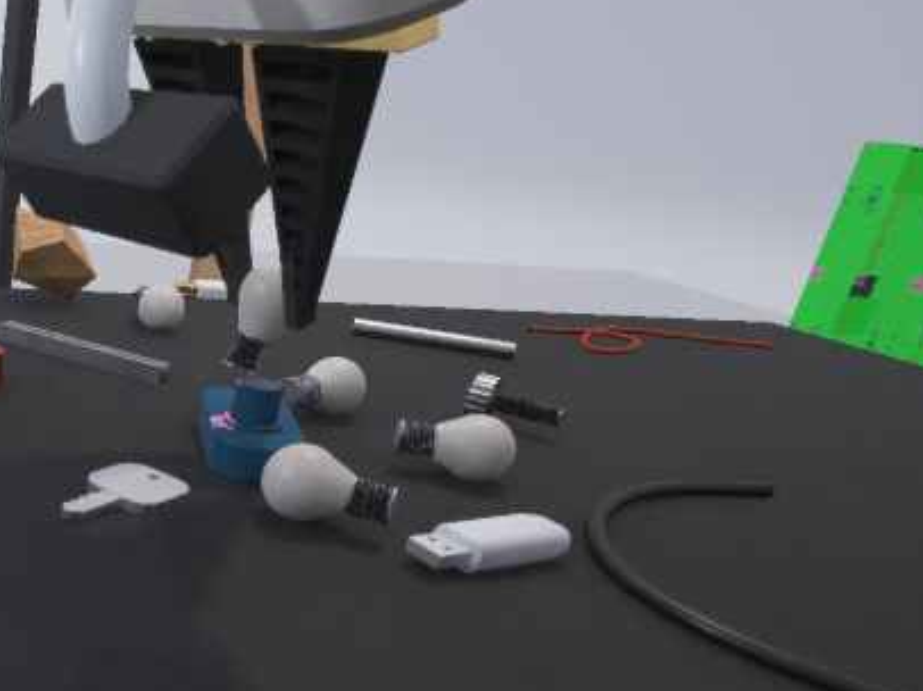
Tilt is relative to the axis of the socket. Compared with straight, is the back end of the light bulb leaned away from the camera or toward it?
Away from the camera

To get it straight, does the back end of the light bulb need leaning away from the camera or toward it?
Toward the camera

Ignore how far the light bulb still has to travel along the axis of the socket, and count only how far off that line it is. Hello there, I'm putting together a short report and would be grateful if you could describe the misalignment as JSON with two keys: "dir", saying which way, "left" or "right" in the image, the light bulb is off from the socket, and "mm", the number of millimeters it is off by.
{"dir": "left", "mm": 8.3}

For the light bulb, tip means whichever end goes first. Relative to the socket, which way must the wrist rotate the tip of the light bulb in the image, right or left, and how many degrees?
Right, 16 degrees

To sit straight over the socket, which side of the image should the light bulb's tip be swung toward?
Right
